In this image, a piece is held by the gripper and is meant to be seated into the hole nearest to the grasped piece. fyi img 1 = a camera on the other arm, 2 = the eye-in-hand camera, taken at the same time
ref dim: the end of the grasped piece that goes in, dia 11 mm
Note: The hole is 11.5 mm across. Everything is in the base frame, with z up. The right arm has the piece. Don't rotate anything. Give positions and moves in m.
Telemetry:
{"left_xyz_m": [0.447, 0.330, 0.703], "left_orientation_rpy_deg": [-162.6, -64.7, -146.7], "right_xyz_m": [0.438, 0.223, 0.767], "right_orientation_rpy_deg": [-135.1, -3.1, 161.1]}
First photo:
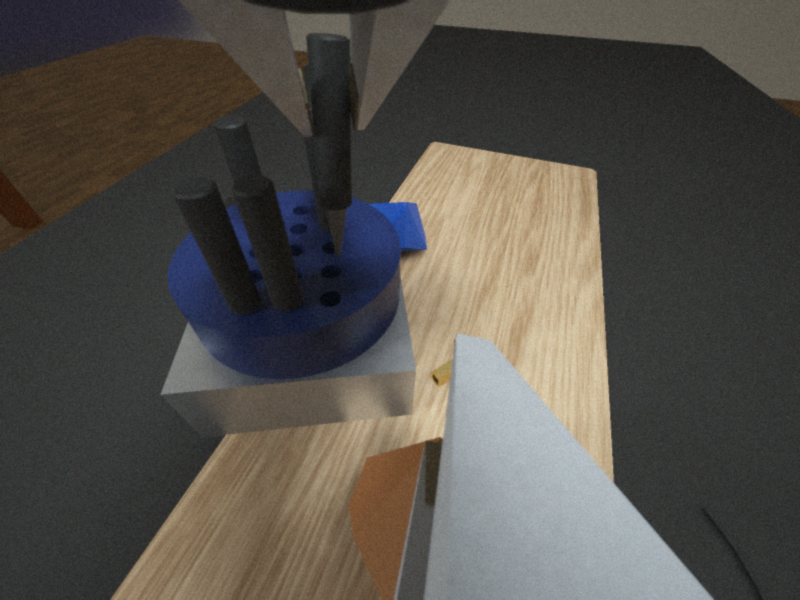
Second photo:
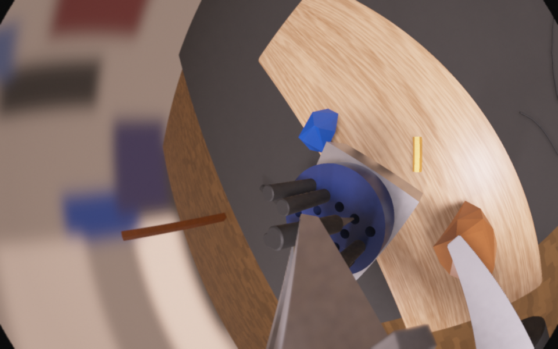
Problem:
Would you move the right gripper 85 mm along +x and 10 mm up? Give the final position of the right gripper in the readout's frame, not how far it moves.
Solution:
[0.523, 0.223, 0.777]
